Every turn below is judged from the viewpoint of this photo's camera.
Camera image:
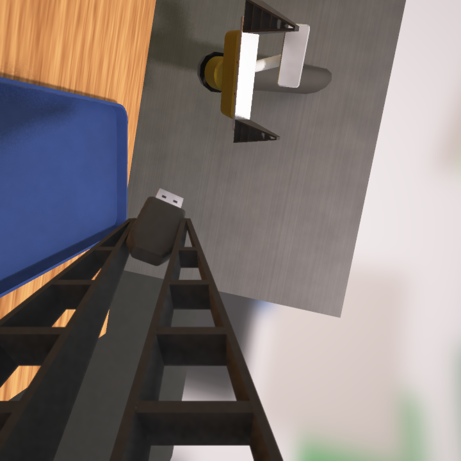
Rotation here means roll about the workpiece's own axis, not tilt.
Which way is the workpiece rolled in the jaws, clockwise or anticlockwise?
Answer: clockwise
